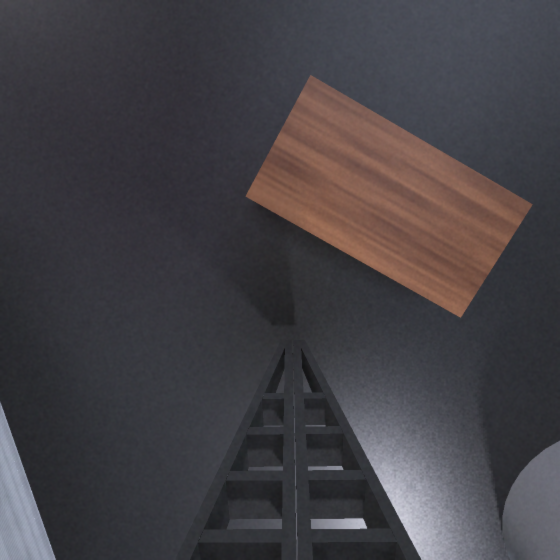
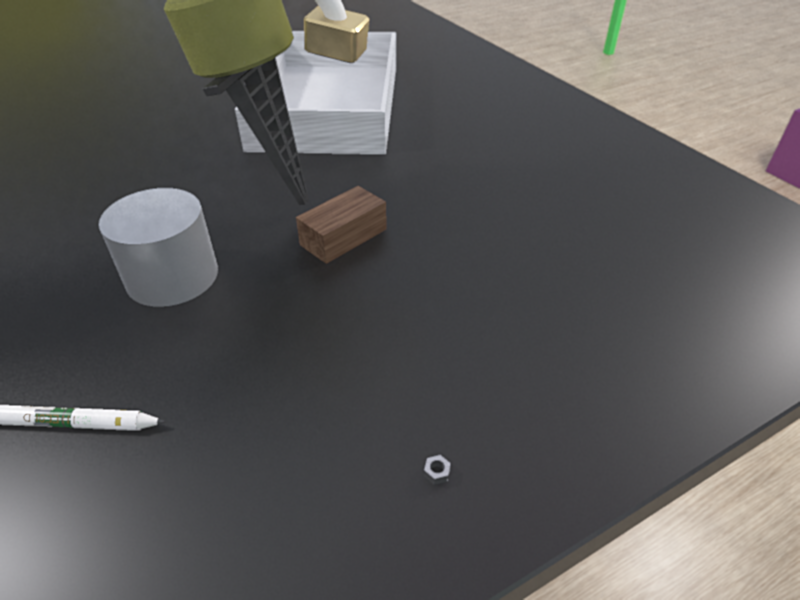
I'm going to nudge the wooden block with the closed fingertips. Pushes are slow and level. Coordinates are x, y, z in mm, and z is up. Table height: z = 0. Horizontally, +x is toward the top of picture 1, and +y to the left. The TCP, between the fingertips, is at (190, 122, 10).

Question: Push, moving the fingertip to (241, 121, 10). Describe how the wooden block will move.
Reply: It slides, and turns clockwise by about 25° (seen from above).
